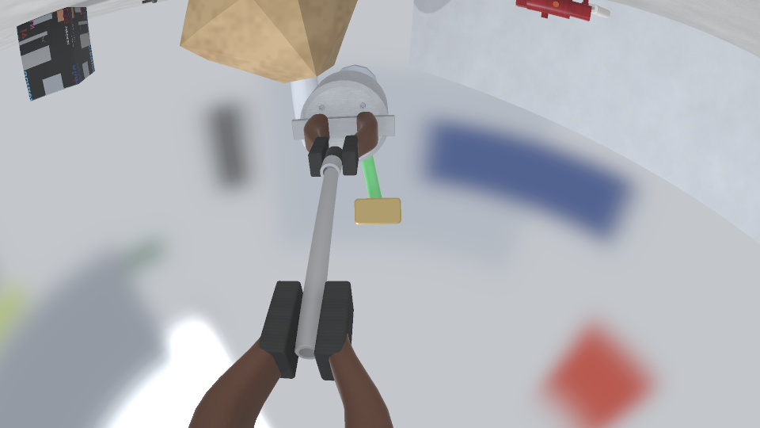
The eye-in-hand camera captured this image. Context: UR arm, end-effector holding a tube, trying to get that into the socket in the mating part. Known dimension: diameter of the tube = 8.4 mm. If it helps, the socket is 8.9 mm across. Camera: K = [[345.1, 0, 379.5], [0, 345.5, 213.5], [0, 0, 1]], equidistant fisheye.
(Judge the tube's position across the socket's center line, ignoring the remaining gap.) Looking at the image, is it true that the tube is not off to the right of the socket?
No

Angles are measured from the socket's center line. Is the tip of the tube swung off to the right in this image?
No.

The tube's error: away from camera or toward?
Toward the camera.

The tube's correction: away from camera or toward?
Away from the camera.

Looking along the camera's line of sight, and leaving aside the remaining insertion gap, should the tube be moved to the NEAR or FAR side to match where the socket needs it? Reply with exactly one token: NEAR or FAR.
FAR
